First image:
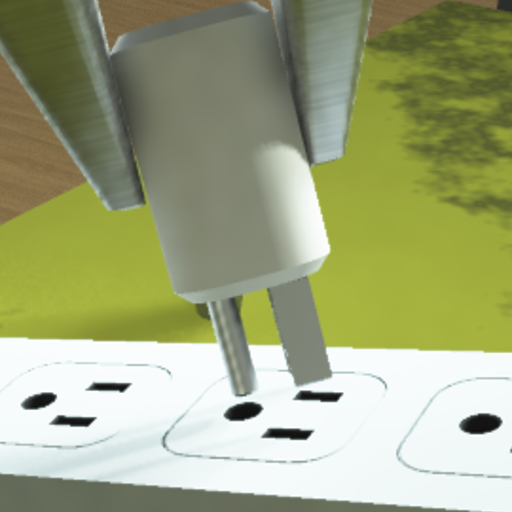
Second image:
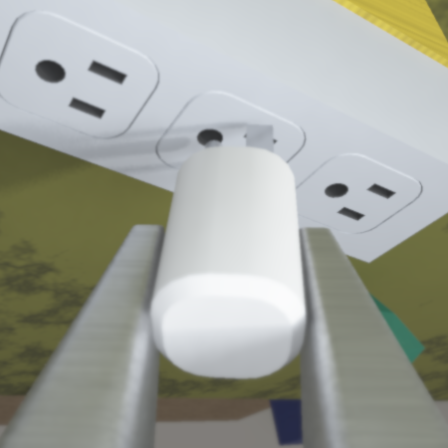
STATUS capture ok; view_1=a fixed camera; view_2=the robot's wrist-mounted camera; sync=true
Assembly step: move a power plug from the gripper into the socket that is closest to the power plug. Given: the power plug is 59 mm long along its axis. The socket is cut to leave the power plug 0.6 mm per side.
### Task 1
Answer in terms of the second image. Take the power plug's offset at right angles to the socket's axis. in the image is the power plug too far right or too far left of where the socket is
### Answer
too far right
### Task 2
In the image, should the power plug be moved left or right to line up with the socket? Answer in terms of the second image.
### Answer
Left
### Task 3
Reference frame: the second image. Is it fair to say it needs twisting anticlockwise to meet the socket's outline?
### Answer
No
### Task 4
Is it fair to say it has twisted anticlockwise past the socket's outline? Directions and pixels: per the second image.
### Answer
Yes
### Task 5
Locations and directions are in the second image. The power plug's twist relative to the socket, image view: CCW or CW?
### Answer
CCW
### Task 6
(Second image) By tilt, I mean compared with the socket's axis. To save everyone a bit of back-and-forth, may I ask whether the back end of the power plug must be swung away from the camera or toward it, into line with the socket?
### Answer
Away
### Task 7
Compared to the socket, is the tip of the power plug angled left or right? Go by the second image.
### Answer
Right.
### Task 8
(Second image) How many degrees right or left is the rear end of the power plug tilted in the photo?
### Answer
2.6° left.
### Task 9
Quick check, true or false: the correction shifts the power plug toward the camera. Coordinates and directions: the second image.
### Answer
False
